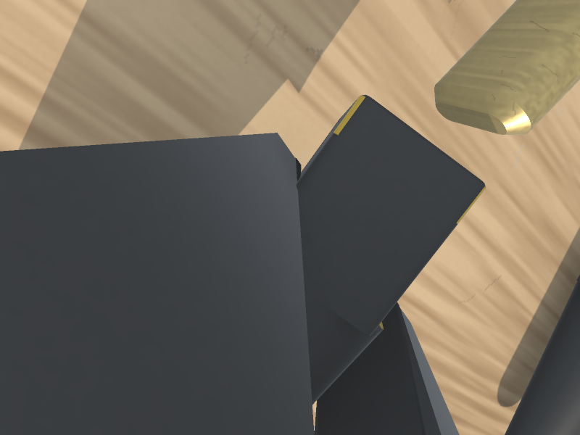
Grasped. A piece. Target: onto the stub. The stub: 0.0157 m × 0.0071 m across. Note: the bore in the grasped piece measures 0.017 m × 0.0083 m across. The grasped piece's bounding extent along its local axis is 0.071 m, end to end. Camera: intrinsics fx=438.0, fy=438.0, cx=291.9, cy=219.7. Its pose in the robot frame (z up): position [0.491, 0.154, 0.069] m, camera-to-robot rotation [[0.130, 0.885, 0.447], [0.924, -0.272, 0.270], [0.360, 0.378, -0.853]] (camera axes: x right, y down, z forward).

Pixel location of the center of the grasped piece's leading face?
(399, 145)

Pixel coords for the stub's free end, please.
(468, 117)

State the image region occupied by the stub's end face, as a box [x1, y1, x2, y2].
[436, 103, 506, 133]

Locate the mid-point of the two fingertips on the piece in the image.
(310, 258)

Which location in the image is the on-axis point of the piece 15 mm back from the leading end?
(325, 243)

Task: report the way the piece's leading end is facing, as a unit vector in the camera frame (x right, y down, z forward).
[0.59, -0.80, -0.11]

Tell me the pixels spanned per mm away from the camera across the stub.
3.3

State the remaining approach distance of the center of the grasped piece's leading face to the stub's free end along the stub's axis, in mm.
9.2 mm

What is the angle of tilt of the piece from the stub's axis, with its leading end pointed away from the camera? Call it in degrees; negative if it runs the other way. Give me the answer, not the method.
-5

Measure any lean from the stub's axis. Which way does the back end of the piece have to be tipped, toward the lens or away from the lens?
Toward the lens

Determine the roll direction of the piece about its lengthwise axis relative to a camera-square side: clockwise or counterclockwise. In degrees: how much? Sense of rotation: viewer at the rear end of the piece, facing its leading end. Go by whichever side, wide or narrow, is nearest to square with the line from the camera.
Clockwise, 9°

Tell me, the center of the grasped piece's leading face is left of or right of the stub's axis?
Left

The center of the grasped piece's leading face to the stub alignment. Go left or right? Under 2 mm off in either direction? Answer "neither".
Right

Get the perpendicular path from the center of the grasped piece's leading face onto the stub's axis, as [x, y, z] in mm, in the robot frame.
[4.1, 2.8, -0.3]

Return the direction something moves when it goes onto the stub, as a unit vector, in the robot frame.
[-0.56, 0.83, 0.00]

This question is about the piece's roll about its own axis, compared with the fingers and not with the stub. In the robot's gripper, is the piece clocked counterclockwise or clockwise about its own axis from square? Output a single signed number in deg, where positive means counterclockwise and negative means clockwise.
23

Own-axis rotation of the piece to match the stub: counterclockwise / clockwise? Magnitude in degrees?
Clockwise, 27°

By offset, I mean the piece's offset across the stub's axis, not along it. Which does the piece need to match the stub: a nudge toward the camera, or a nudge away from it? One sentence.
It needs a nudge away from the camera.
